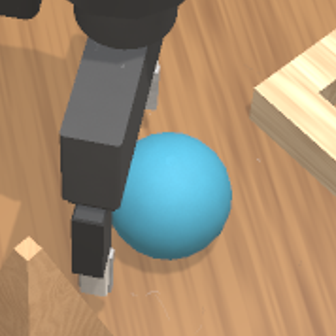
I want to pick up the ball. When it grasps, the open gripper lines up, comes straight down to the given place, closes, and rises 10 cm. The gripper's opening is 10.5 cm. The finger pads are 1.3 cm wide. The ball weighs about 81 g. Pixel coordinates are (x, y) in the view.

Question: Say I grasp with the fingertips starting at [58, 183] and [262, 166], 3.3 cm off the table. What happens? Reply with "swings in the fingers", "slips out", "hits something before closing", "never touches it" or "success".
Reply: success
